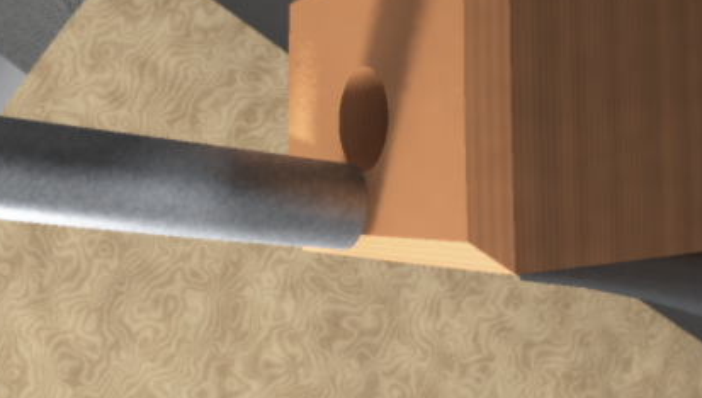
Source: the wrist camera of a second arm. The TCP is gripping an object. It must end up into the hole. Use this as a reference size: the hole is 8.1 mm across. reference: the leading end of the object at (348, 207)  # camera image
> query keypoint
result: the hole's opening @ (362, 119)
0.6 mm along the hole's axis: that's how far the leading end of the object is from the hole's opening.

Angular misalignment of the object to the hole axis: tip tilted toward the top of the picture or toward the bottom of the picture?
Down
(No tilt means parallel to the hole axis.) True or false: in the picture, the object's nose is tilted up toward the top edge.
False
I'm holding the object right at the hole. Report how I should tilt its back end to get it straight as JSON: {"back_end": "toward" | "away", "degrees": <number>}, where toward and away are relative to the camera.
{"back_end": "toward", "degrees": 2.7}
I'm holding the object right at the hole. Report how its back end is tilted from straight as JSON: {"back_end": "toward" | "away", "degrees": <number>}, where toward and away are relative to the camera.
{"back_end": "away", "degrees": 2.7}
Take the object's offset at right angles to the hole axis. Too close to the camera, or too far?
Too far.
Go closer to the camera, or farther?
Closer.
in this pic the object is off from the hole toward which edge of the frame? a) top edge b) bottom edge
b
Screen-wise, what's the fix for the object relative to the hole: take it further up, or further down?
Take it further up on the screen.
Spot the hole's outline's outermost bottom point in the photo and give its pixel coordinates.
(362, 172)
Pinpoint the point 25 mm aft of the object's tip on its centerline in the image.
(25, 170)
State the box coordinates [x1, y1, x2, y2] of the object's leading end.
[330, 164, 367, 250]
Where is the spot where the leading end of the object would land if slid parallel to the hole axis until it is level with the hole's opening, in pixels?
(354, 206)
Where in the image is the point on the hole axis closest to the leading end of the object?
(355, 119)
